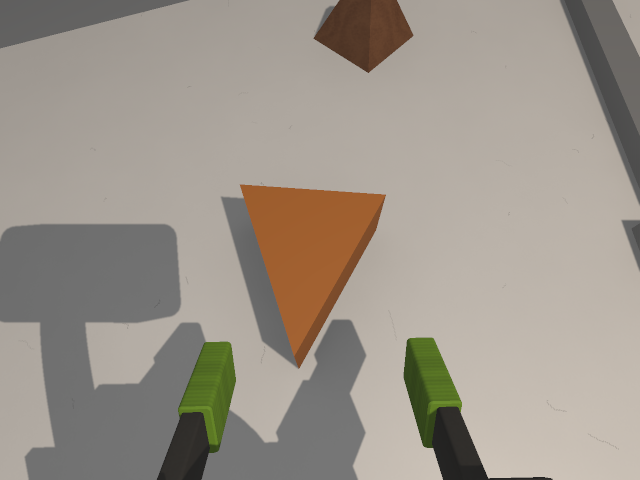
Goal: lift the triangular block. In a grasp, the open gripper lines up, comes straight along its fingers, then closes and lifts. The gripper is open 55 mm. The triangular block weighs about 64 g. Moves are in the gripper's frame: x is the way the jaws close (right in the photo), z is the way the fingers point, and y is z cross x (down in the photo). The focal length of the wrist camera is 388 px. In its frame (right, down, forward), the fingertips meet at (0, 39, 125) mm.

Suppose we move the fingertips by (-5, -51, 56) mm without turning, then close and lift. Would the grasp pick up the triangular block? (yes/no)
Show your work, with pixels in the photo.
Open fingertips: (233, 165) and (370, 162)
Their height above the table: 45 mm
Way in: clear.
Between the pads: nothing. They close 9 mm to the side of it.
Answer: no
